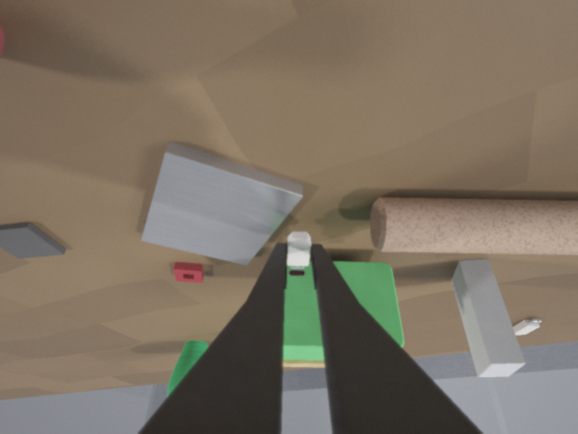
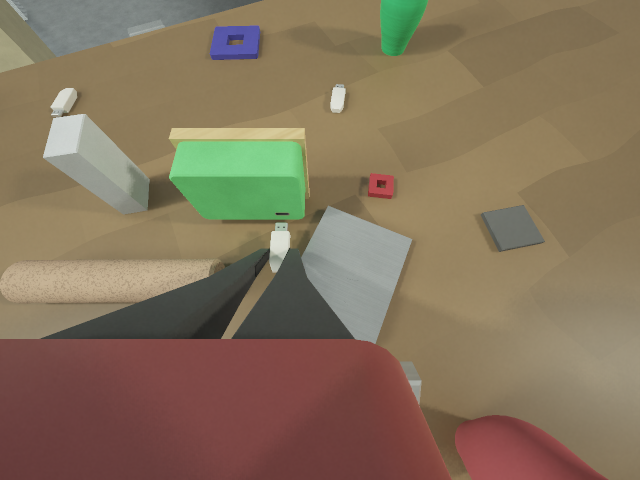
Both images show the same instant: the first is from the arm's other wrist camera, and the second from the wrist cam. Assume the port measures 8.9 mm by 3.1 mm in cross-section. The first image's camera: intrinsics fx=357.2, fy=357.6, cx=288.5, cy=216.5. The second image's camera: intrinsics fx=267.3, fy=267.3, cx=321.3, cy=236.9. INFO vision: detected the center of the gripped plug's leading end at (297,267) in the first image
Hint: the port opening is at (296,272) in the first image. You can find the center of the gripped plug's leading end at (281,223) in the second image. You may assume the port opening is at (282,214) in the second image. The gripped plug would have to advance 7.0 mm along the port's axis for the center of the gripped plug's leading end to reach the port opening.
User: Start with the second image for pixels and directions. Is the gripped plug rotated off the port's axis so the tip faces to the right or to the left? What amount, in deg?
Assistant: 0 deg
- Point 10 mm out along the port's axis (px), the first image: (297,264)
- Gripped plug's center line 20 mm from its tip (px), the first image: (298,248)
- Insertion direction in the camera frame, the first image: [-0.02, 0.59, 0.81]
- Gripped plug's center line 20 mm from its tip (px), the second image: (279,251)
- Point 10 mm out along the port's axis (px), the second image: (281,227)
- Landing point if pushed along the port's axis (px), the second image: (282,214)
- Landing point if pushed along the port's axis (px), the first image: (296,272)
